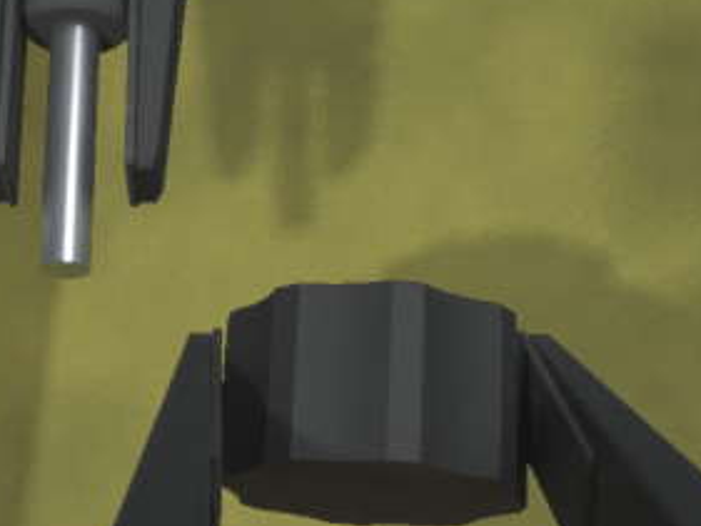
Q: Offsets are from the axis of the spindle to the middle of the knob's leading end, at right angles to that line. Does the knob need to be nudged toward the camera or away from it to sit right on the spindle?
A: Toward it
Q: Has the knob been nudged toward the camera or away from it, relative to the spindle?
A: Away from it
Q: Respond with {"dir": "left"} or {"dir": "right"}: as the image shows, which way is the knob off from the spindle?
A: {"dir": "right"}
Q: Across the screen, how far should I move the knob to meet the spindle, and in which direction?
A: 31.8 mm to the left
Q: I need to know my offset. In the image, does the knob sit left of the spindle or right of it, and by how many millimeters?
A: Right of it, 31.8 mm
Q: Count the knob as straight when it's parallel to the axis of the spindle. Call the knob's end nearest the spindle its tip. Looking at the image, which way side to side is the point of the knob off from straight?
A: Right
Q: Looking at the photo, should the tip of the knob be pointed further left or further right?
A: It should be pointed further left.
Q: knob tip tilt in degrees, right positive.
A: 3.9
